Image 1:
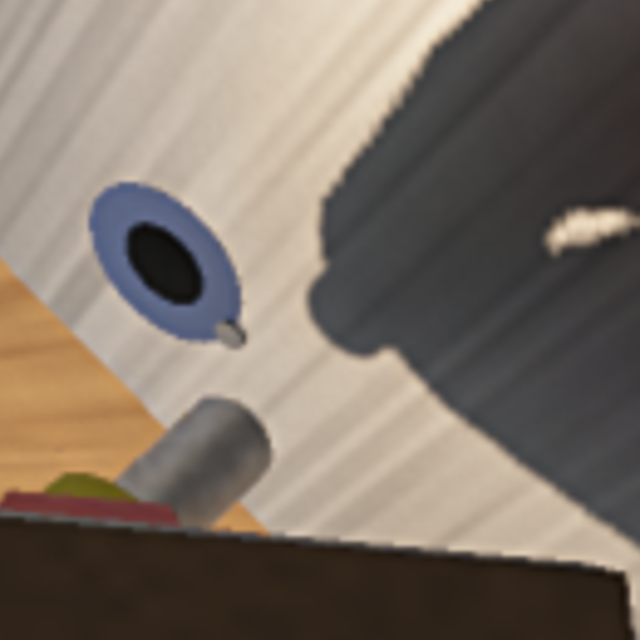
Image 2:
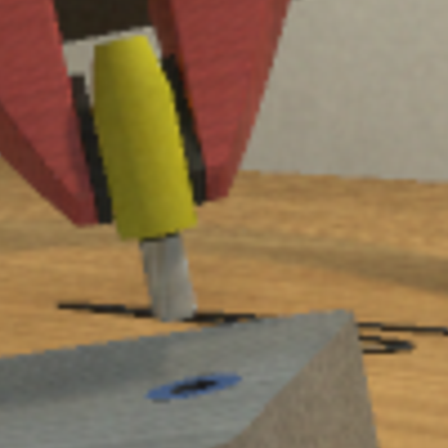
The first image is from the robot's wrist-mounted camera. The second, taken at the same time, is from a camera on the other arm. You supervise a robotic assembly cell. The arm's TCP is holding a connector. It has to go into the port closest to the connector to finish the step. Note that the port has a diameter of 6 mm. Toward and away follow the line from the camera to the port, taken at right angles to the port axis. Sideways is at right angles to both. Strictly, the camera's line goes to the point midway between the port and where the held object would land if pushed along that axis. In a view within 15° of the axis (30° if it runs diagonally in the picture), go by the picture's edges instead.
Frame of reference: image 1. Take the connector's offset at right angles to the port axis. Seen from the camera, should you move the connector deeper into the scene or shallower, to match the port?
Deeper

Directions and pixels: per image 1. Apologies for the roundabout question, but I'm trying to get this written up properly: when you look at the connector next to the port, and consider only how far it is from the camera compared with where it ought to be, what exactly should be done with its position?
Move it farther from the camera

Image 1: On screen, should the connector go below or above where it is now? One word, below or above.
above
